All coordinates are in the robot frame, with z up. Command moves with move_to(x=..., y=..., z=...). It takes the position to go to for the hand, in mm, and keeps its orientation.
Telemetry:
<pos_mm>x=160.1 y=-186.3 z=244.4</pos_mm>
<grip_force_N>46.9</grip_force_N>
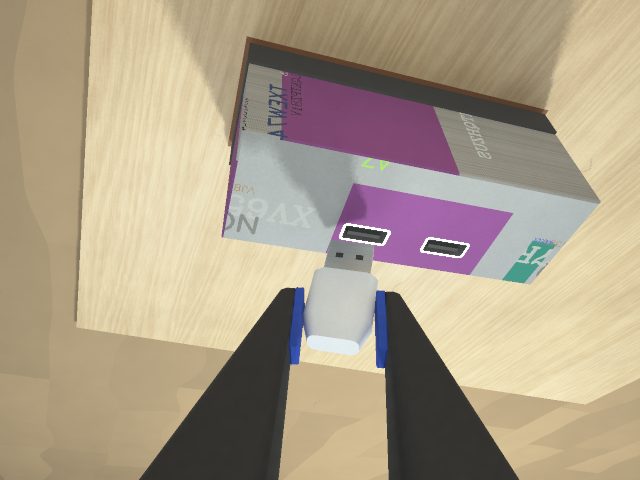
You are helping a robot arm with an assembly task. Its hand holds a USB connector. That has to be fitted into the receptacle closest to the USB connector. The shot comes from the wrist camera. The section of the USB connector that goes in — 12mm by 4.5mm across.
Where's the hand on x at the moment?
160.1 mm
